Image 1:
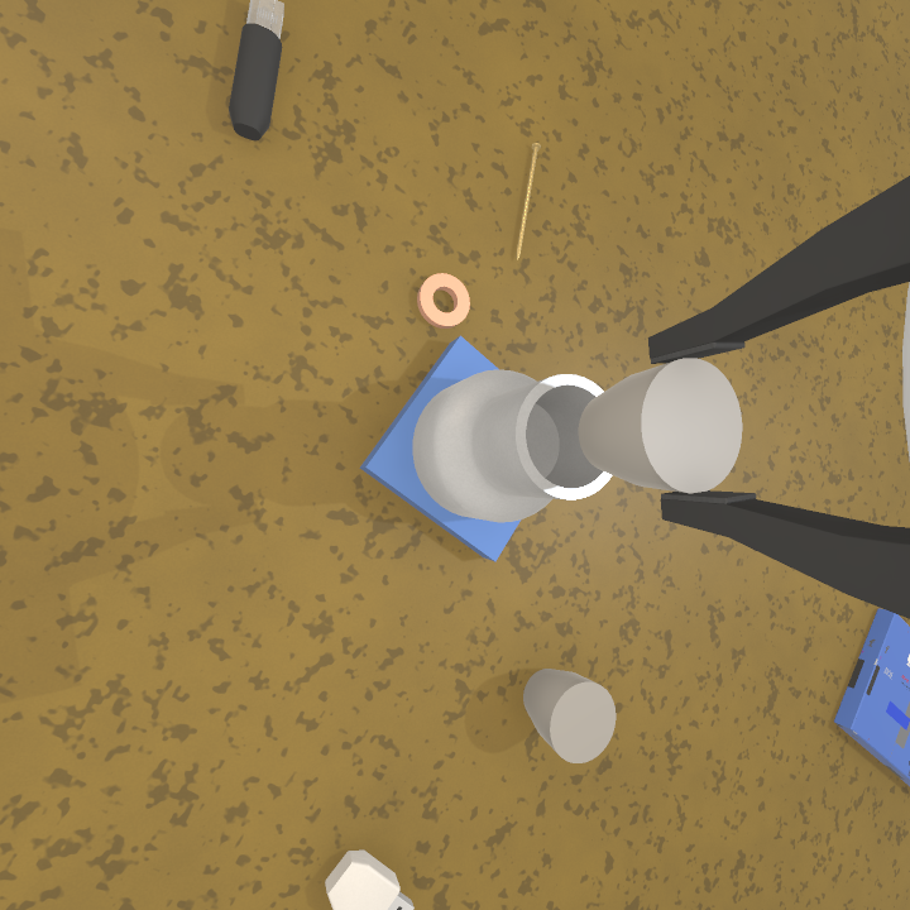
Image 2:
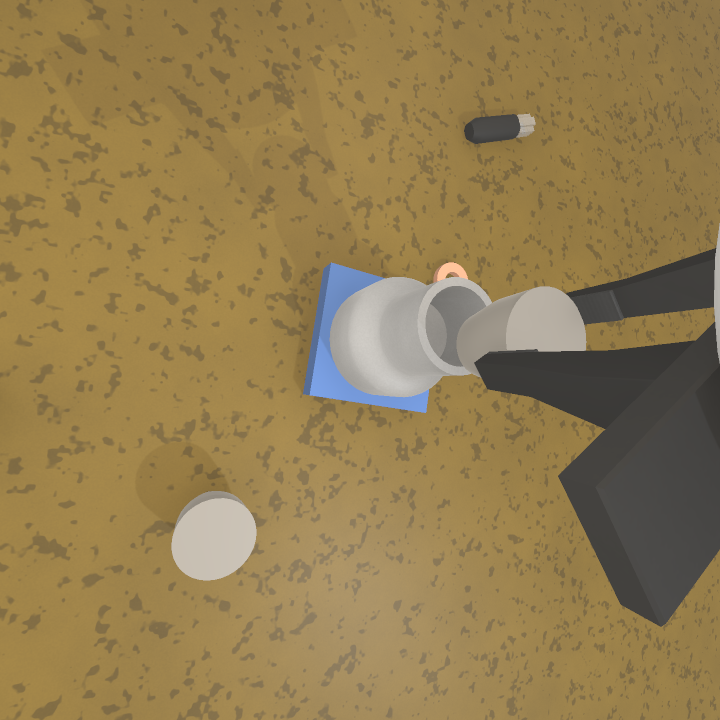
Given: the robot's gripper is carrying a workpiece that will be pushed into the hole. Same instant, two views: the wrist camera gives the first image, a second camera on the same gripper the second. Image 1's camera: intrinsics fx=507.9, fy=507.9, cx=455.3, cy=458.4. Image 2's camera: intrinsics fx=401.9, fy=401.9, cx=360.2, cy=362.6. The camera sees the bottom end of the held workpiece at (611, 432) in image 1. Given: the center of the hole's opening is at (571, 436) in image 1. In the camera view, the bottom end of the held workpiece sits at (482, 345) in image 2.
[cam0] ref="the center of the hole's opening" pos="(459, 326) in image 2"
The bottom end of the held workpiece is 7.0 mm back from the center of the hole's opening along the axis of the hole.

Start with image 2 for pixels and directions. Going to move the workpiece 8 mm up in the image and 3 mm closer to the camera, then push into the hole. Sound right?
Yes. It's already straight, so go ahead.

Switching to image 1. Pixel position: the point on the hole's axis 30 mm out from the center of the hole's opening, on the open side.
(642, 426)

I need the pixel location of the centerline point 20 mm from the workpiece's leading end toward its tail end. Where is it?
(662, 428)

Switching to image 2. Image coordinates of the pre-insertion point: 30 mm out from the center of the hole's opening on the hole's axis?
(519, 314)

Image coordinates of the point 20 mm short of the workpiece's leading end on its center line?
(523, 342)

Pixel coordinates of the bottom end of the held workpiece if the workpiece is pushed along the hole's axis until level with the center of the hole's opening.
(470, 346)

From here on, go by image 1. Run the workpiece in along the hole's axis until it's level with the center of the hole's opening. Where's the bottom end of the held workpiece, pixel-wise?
(596, 434)

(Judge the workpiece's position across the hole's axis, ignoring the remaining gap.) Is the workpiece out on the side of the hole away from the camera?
Yes

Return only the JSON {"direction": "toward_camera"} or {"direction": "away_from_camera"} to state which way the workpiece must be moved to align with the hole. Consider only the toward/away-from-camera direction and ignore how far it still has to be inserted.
{"direction": "toward_camera"}
